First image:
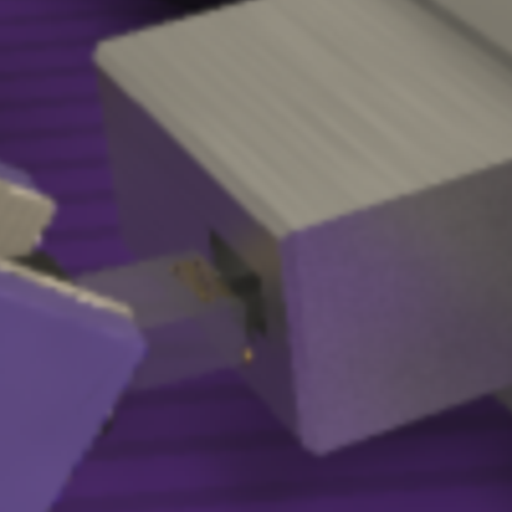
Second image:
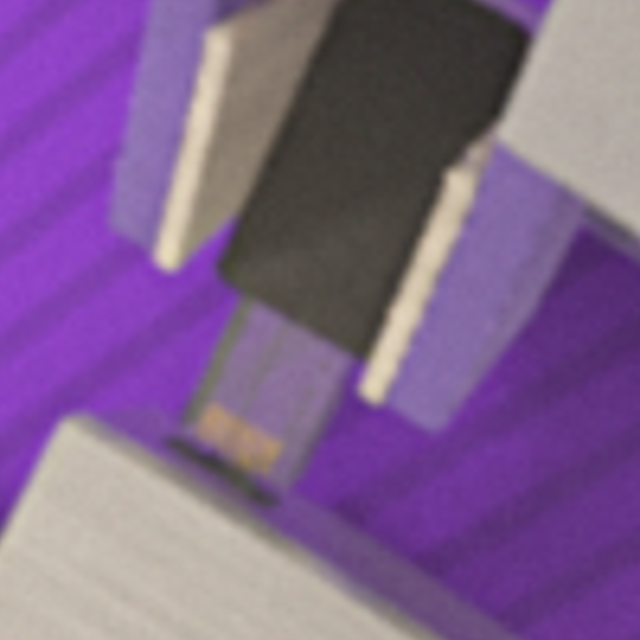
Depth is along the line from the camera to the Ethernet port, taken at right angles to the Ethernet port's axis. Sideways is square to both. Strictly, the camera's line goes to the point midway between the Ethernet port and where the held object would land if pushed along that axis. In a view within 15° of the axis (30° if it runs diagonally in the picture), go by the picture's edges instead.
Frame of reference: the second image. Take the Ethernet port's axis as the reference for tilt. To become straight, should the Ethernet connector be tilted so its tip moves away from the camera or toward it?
It should be tilted so its tip moves toward the camera.

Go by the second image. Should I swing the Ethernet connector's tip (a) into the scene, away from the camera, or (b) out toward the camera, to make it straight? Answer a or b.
b

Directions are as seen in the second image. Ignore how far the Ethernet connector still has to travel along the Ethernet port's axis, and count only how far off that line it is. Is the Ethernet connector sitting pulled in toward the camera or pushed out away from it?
Pushed out away from the camera, 2.1 mm.

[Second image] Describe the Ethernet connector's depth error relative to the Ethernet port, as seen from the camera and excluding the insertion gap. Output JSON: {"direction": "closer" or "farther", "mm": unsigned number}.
{"direction": "farther", "mm": 2.1}

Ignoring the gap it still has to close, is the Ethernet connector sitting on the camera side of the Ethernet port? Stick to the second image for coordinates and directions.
No

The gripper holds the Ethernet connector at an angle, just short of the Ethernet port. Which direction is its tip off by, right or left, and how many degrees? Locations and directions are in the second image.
Right, 2 degrees
